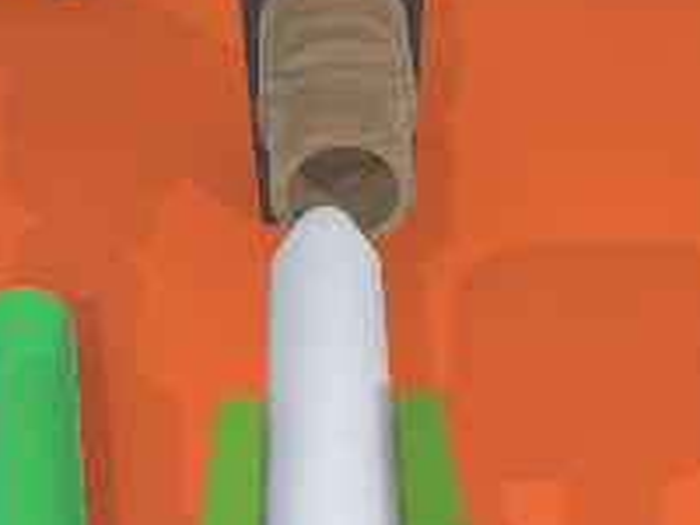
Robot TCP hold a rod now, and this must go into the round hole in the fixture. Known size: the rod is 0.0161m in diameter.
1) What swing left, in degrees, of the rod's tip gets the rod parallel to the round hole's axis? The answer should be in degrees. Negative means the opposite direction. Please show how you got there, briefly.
Tip at (324, 228)
50 mm back along its center line: (331, 502)
If it were straight, that would be at (337, 503)
The difference has a component of 5.4 px left
At about 8.32 px/mm, that's 5.4 / 8.32 = 0.6 mm
Its back end leans asin(0.6 / 50) = 1° that way, so its tip points right
So: 1

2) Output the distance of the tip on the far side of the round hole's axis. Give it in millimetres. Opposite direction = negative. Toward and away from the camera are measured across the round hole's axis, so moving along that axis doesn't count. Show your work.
Tip at (324, 228), round hole at (342, 194)
Gap along the axis ≈ 1.6 mm
Pushed straight in, it lands at (324, 221)
Its miss has a component of 26.3 px farther from the camera
Scale that way ≈ 5.35 px/mm
Offset = 26.3 / 5.35 = 4.9 mm
So: 4.9

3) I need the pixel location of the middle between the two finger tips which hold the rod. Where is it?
(329, 433)

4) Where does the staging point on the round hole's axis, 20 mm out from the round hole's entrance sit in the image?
(348, 289)

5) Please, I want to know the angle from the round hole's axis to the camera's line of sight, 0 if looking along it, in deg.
38°

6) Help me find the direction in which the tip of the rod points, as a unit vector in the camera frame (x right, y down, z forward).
[0.00, -0.80, 0.60]
